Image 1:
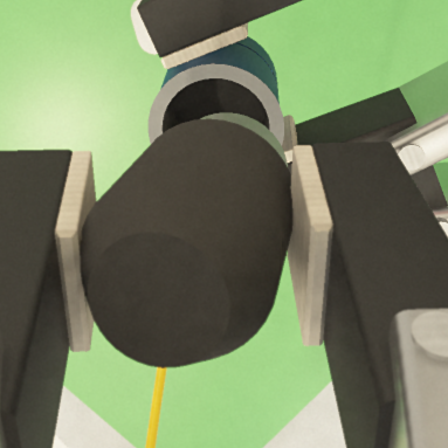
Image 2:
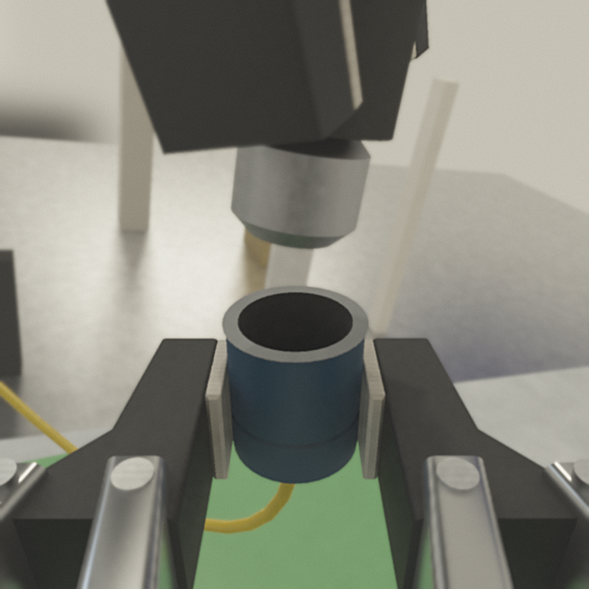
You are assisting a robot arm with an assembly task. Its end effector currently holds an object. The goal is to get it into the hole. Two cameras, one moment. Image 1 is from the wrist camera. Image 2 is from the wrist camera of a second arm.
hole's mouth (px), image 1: [215, 129]
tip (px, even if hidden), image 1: [231, 164]
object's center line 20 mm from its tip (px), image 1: [202, 217]
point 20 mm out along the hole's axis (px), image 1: [208, 184]
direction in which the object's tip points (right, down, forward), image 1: [0.21, -0.21, 0.96]
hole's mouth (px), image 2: [295, 319]
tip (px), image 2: [290, 233]
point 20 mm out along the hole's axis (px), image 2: [295, 189]
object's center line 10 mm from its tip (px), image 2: [303, 157]
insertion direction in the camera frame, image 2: [0.00, 0.88, 0.48]
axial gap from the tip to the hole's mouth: 14.9 mm
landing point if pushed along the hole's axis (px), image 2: [291, 330]
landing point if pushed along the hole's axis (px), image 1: [234, 125]
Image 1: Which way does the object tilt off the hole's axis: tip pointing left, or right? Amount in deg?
right, 8.6°
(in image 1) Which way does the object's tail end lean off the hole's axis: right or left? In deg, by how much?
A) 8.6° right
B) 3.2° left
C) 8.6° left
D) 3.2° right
C
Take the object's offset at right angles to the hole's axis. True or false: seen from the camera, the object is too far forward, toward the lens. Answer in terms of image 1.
True
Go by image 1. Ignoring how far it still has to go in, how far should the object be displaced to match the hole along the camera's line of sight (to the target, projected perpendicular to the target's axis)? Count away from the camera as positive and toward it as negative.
+0.9 mm
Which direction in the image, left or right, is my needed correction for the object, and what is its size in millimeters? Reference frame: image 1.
Left, 2.9 mm
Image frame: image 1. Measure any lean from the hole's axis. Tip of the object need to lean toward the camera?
Yes
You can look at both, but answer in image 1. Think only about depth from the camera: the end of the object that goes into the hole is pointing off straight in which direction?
Away from the camera
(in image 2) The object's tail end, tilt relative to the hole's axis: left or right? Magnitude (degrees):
right, 8.9°
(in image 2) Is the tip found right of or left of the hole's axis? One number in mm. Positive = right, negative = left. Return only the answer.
-0.6
